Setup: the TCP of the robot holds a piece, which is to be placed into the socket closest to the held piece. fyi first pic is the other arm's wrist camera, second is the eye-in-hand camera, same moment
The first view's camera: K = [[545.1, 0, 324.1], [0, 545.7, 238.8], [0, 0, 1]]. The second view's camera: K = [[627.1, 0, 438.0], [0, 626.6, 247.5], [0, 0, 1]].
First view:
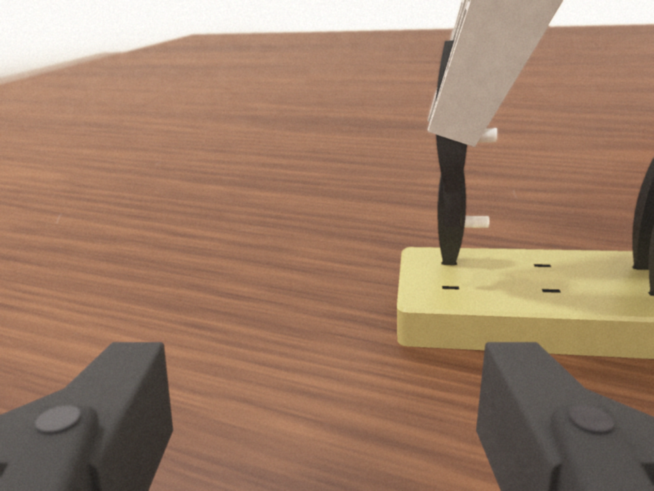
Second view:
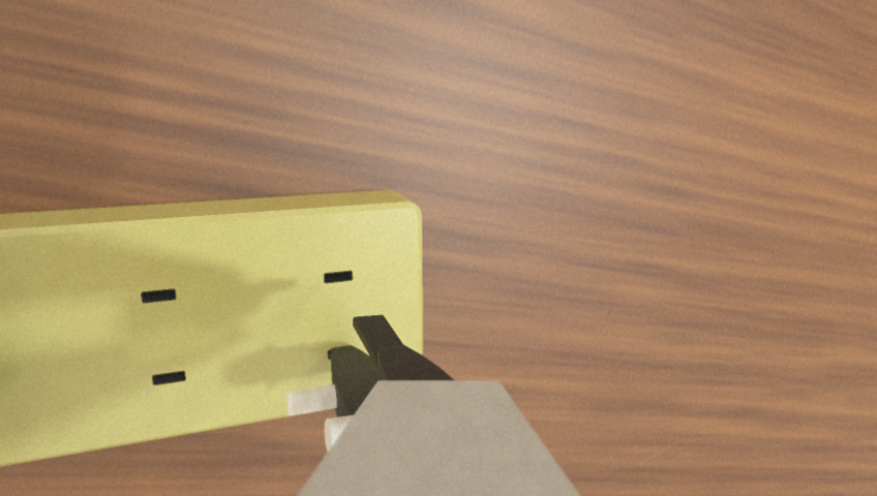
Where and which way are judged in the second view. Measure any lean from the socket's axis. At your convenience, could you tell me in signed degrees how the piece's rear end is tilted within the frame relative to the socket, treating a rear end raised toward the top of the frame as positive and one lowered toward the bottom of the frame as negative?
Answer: -5°
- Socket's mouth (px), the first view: (450, 287)
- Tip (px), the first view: (452, 225)
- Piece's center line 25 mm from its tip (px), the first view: (452, 142)
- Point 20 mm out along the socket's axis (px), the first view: (453, 231)
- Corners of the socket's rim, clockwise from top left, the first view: (441, 285), (459, 286), (459, 289), (442, 289)
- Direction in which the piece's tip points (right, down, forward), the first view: [0.09, 0.92, 0.38]
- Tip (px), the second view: (367, 319)
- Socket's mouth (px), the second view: (338, 276)
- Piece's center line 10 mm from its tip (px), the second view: (387, 351)
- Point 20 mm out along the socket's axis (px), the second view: (363, 315)
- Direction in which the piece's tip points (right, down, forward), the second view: [-0.37, -0.34, 0.87]
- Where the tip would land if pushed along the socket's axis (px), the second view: (339, 276)
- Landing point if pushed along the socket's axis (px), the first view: (449, 287)
